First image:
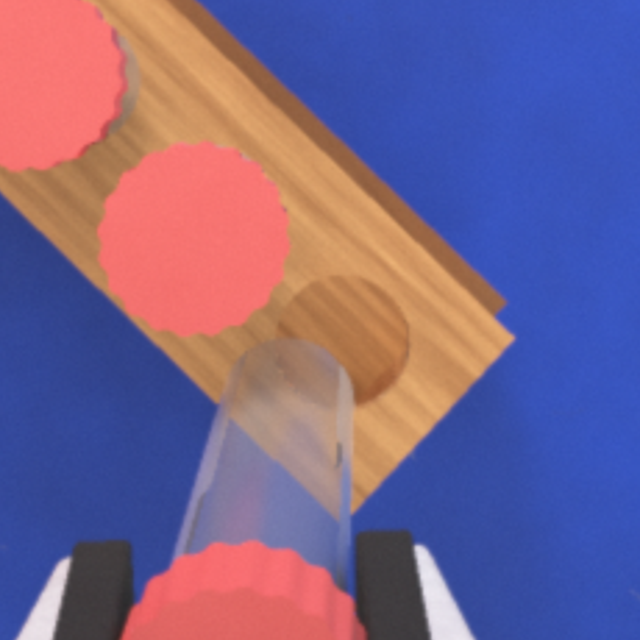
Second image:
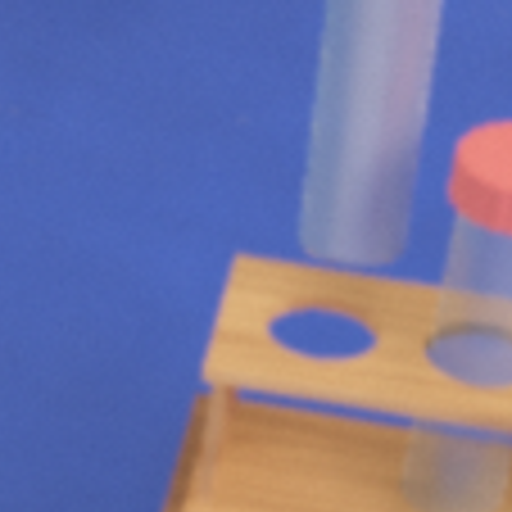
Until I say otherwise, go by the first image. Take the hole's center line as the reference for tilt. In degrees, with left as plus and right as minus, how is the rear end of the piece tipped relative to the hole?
+5°
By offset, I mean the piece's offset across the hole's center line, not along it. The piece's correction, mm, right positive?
10 mm
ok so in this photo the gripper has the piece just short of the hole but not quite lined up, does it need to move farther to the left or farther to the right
farther to the right
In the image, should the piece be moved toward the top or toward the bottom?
Top
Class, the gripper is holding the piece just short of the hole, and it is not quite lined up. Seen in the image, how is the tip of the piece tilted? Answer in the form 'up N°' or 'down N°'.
up 10°
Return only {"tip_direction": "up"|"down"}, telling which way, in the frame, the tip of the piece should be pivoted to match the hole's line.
{"tip_direction": "down"}
